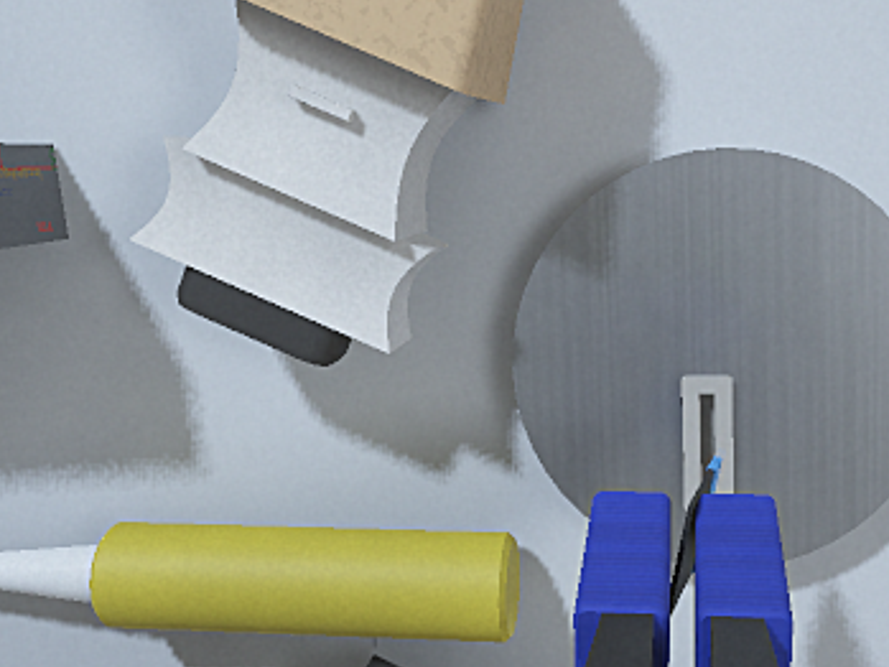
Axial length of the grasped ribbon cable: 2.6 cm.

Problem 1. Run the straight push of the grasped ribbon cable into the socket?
No. Swing the grasped ribbon cable's tail end 10 deg right, pivoting on its leading end. Roll it 13 deg counterclockwise, as seen from its tail end. Shift the grasped ribbon cable 2.2 mm toward the top of the picture. Then guide it straight in.
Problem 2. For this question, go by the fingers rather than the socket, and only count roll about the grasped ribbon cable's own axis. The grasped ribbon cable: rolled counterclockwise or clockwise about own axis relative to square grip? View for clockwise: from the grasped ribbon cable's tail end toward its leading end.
clockwise
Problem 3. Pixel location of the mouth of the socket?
[708, 444]
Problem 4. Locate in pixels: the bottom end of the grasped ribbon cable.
[711, 499]
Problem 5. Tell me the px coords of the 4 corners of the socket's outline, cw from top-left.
[699, 395], [714, 394], [716, 493], [701, 494]
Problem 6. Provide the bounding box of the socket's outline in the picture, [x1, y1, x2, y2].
[699, 394, 716, 494]
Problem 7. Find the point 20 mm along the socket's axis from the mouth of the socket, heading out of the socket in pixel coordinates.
[710, 479]
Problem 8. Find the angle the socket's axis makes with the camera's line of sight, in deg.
14
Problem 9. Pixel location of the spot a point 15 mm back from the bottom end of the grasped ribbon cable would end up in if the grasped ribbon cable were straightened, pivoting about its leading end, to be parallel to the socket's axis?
[714, 534]
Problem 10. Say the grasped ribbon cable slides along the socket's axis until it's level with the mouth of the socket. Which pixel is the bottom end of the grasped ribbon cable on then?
[708, 458]
